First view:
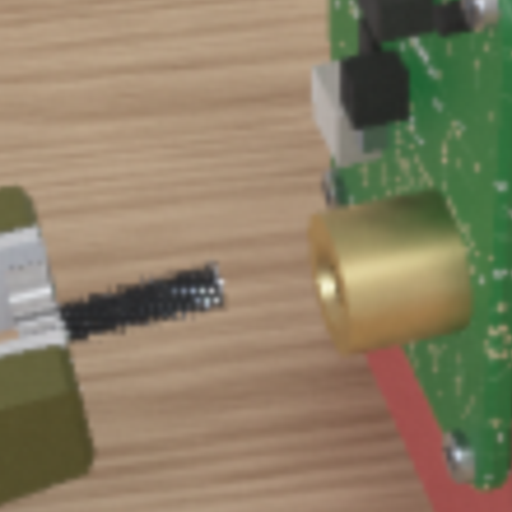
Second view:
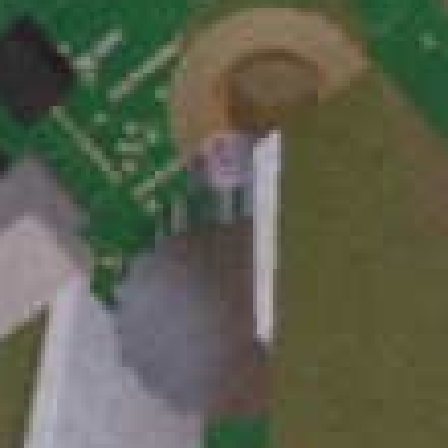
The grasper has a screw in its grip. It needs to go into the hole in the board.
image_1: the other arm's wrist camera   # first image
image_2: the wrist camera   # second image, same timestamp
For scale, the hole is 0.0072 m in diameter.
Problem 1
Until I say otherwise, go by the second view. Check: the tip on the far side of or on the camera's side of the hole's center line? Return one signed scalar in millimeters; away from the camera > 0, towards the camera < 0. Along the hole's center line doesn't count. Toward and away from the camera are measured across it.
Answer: +0.7
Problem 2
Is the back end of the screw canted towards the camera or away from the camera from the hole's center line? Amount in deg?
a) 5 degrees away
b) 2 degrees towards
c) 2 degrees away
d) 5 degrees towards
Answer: a
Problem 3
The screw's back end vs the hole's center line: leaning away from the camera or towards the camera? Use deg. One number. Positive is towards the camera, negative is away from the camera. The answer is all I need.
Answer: -5
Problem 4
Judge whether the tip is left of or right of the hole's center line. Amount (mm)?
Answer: Left, 2.6 mm
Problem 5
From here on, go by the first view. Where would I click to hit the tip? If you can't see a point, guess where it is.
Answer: (220, 284)
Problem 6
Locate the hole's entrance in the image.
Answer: (329, 285)
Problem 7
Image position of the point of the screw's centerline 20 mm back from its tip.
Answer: (39, 330)
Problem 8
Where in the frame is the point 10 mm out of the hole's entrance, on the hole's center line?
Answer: (240, 304)
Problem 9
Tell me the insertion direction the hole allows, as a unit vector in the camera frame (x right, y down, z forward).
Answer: [0.96, -0.20, 0.18]
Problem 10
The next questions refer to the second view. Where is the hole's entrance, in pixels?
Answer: (272, 110)
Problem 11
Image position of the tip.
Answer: (232, 169)
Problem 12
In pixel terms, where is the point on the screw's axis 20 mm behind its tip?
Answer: (230, 305)
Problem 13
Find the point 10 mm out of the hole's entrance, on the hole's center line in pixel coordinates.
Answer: (270, 154)
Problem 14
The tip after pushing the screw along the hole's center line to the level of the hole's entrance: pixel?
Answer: (237, 117)
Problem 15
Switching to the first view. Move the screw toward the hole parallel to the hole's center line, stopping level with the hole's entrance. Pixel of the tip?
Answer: (322, 262)
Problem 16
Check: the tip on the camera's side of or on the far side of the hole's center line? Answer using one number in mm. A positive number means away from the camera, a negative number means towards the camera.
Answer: +0.9
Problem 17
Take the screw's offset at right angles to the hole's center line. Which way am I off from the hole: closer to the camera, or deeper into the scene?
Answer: Deeper into the scene.
